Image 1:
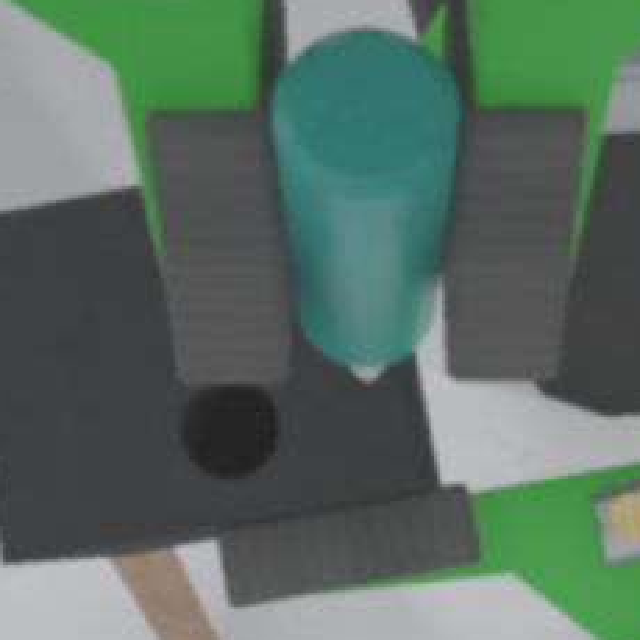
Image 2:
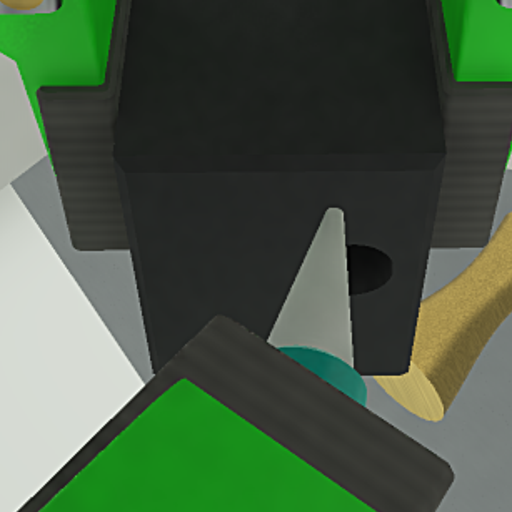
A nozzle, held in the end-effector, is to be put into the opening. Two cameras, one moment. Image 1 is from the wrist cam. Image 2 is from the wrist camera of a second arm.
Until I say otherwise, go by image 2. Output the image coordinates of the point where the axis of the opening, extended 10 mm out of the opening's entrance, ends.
[356, 349]

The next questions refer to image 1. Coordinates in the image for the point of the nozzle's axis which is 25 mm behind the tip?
[366, 281]

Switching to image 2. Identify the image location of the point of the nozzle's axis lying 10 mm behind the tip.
[320, 292]

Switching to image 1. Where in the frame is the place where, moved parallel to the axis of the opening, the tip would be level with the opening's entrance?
[369, 375]

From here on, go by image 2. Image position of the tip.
[334, 213]

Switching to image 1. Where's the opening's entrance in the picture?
[229, 429]

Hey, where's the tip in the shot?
[367, 372]

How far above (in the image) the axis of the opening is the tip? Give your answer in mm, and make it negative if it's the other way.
+4.7

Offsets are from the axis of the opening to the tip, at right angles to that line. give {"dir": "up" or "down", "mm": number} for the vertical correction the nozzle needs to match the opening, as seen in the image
{"dir": "down", "mm": 4.7}

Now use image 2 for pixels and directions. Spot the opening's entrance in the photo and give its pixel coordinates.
[351, 270]

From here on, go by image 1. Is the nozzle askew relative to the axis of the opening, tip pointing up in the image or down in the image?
down

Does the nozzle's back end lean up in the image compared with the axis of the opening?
yes

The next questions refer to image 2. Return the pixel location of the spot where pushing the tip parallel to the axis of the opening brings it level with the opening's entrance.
[333, 189]

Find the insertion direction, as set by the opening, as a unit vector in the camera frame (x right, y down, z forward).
[0.01, -0.79, 0.61]

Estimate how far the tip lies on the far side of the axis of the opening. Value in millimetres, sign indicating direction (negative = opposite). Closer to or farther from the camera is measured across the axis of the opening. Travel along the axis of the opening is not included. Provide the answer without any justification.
-13.1

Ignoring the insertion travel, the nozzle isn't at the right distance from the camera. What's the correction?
Move it farther from the camera.
